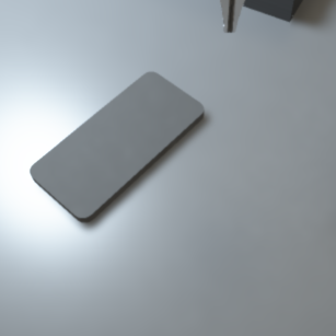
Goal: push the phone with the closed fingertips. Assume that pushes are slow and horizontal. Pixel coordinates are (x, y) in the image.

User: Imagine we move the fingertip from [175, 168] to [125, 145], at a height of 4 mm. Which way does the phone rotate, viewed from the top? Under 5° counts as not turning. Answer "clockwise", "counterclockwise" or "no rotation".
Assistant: no rotation
